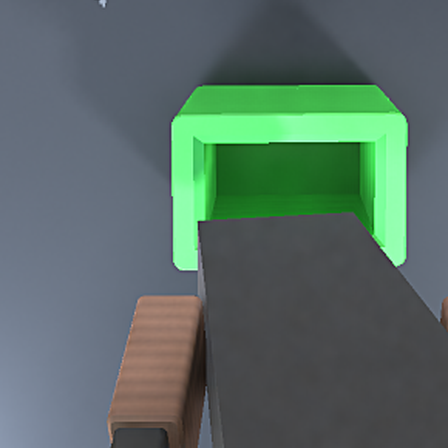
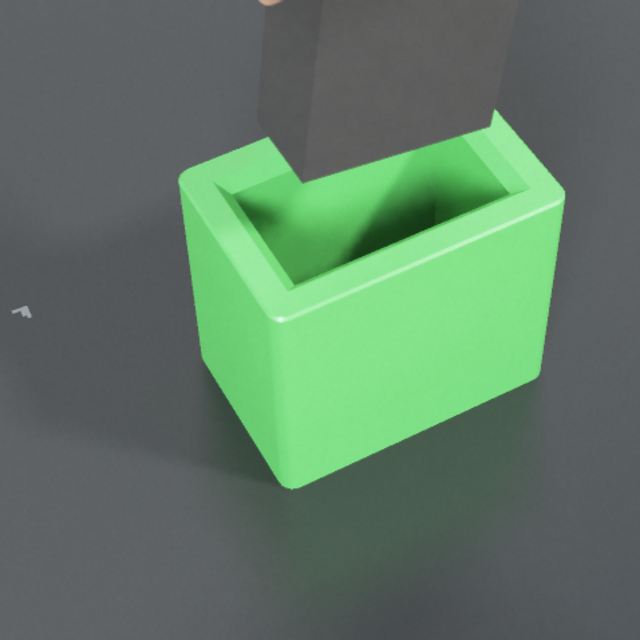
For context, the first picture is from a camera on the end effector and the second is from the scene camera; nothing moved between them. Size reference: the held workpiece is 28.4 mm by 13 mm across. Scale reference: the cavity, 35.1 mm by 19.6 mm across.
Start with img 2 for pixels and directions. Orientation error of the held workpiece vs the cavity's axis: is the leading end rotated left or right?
Left

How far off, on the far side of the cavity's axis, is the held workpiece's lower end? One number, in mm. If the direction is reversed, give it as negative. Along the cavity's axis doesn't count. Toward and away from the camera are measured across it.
-6.6

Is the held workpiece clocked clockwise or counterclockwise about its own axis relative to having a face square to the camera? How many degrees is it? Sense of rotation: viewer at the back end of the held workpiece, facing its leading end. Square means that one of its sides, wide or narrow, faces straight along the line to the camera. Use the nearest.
Counterclockwise, 35°

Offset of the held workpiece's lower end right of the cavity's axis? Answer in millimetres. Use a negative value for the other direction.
0.4

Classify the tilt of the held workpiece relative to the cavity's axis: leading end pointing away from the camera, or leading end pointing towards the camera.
Towards

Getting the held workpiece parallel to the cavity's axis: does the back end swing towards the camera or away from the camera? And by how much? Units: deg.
Towards, 4°

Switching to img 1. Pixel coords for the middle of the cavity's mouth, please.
[290, 191]

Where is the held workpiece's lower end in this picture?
[276, 249]

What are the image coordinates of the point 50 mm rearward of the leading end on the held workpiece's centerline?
[328, 381]

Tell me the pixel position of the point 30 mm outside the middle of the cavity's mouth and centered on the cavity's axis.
[293, 239]

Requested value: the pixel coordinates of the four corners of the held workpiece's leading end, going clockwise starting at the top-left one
[201, 223], [347, 215], [347, 275], [202, 285]

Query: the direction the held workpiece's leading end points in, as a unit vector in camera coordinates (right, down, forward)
[-0.18, -0.07, 0.98]

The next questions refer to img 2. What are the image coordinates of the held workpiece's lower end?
[373, 128]

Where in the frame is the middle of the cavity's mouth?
[370, 184]

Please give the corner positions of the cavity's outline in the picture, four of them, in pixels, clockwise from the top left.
[230, 184], [441, 100], [511, 184], [293, 276]

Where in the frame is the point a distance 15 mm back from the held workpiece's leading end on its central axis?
[387, 37]

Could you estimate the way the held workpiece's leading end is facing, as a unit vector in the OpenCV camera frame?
[-0.09, 0.64, 0.76]

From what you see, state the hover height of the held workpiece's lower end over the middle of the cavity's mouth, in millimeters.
17.7 mm

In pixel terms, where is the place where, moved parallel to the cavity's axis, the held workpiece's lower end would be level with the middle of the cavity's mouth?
[373, 219]

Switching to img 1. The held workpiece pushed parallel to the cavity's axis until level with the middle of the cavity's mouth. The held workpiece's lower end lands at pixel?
[276, 220]

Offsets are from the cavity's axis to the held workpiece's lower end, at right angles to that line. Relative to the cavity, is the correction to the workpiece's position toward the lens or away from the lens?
Toward the lens

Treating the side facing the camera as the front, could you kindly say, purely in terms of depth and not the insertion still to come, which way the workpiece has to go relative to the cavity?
Toward the front
